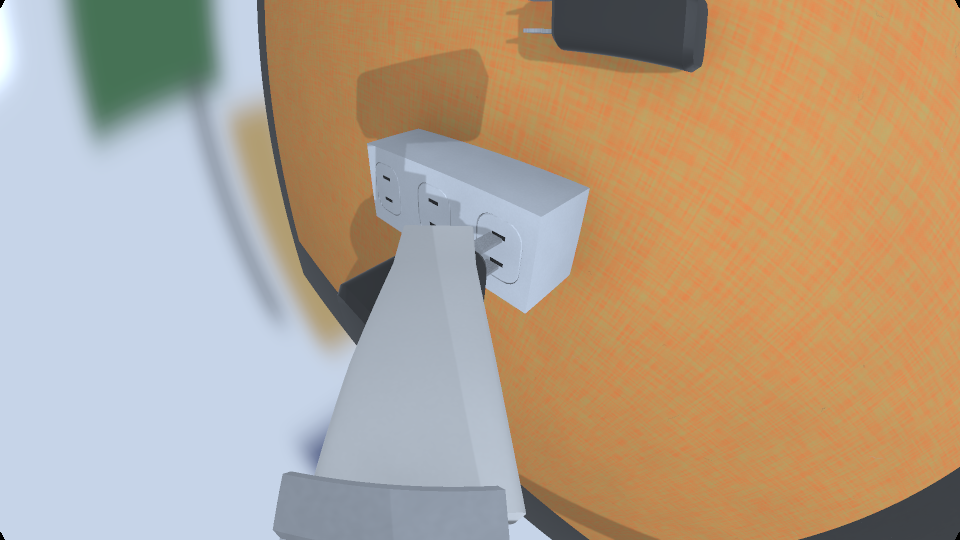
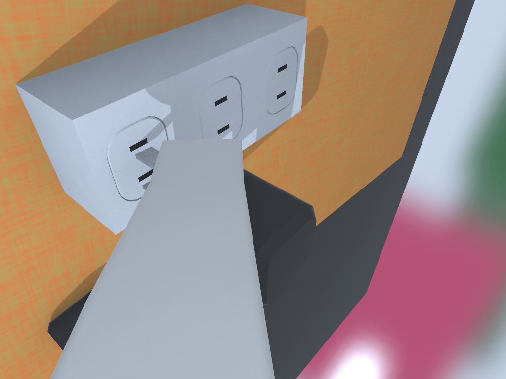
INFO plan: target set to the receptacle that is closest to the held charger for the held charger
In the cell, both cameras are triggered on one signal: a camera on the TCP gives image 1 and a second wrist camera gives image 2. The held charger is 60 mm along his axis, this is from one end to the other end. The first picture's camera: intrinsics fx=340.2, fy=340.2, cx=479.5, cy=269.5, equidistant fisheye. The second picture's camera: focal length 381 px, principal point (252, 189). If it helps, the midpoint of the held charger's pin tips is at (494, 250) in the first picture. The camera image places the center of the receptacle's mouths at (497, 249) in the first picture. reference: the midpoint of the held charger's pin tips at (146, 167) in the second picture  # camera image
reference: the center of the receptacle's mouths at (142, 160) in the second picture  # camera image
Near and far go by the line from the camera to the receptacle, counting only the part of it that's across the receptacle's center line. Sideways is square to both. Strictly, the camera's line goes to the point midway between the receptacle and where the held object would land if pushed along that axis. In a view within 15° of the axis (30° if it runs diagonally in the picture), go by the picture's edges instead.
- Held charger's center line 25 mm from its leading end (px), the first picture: (446, 279)
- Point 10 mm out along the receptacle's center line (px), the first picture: (479, 260)
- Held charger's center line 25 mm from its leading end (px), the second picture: (197, 200)
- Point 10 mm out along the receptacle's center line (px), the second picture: (161, 172)
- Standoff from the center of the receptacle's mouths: 0.25 cm
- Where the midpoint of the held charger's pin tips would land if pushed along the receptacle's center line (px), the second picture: (141, 164)
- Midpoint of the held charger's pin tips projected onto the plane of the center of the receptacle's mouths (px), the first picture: (499, 247)

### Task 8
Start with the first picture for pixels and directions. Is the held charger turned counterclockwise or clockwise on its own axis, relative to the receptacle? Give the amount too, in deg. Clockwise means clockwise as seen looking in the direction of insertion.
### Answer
2° clockwise

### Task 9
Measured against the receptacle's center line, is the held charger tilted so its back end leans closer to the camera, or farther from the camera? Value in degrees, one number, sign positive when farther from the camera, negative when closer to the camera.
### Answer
-1

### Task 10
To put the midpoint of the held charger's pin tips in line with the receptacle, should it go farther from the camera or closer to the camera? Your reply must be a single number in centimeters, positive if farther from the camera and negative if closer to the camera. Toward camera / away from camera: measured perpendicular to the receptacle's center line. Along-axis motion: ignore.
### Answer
0.15

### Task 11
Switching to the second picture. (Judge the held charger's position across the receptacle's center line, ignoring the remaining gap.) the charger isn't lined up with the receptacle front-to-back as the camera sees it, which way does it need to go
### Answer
forward, toward the camera
